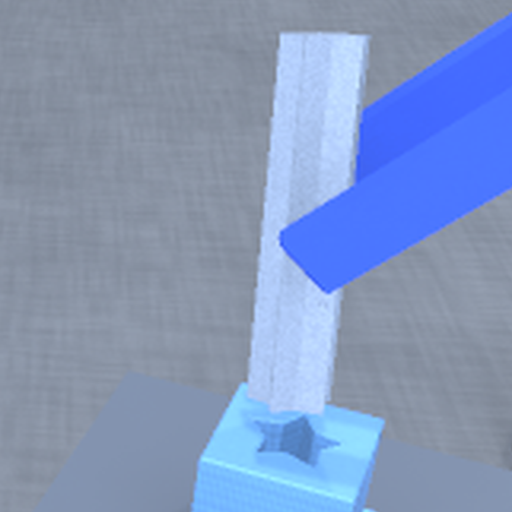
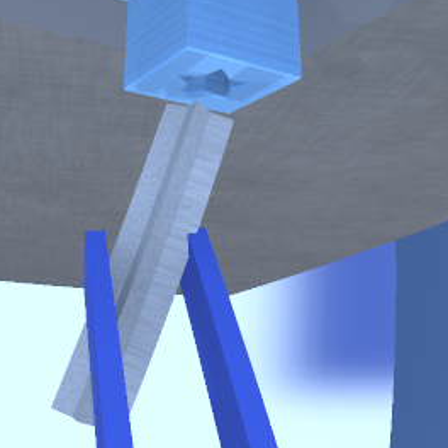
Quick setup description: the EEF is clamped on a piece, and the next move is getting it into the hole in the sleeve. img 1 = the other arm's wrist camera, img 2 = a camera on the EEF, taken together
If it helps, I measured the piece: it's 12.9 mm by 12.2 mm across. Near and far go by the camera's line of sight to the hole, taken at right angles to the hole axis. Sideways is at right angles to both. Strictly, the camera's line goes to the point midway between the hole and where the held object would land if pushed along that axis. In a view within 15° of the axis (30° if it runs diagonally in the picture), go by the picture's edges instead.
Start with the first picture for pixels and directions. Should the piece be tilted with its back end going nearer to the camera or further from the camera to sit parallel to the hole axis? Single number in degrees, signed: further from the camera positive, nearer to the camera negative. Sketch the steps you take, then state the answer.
If it were straight, the piece would be seen about 57° from end-on
It's seen about 73° from end-on
Its back end leans 73 - 57 = 16° further from the camera, so its tip points nearer to the camera
Final answer: -16
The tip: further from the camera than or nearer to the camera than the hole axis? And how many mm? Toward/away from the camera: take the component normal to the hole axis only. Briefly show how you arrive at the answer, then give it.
The first picture: tip at (290, 403), hole at (294, 437)
The second picture: tip at (201, 116), hole at (210, 85)
Let g be the gap along the axis, d the offset away from the first picture's camera, and s the offset to the right in the first picture
s ≈ -1.6 mm
In the first picture it looks 5.2 mm out along the axis: 0.82 g + 0.57 d = 5.2
In the second picture it looks -1.6 mm across the axis (right is positive): -0.91 d + 0.42 s = -1.6
Solving: g = 5.6 mm, d = 1.0 mm
Final answer: further, 1.0 mm
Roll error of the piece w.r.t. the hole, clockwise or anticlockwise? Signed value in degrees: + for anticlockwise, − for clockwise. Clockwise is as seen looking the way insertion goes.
+21
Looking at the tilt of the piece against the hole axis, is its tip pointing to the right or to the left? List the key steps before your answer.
Tip at (290, 403)
50 mm back along its center line: (322, 85)
If it were straight, that would be at (346, 109)
The difference has a component of 28.8 px to the left
At about 7.33 px/mm, that's 28.8 / 7.33 = 3.9 mm
Its back end leans asin(3.9 / 50) = 4° that way, so its tip points to the right
Final answer: right
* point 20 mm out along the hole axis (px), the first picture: (315, 331)
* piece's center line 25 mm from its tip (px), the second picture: (156, 245)
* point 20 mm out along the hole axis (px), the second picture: (208, 192)
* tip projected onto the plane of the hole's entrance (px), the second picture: (201, 87)
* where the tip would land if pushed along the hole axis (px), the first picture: (284, 431)
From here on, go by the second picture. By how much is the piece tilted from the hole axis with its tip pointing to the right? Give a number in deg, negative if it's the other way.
+16
